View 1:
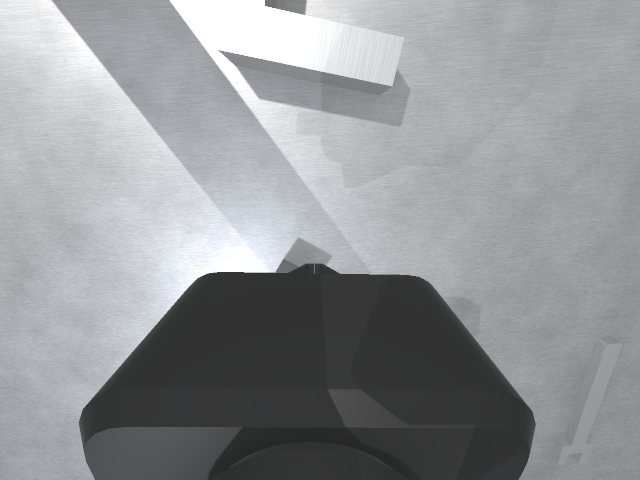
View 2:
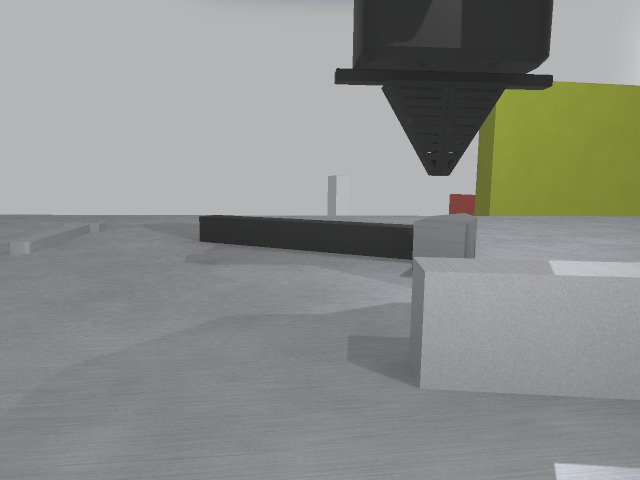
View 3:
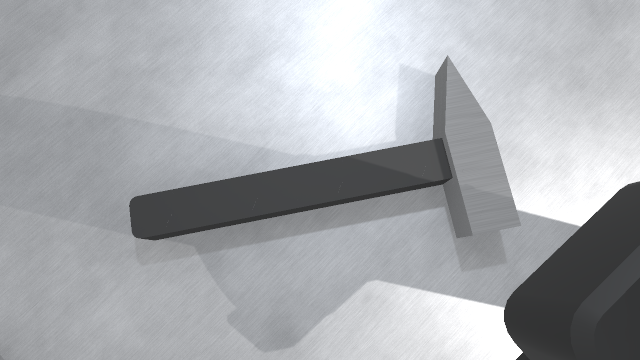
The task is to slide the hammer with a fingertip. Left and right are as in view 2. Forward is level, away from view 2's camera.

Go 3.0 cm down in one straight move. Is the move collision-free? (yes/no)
yes
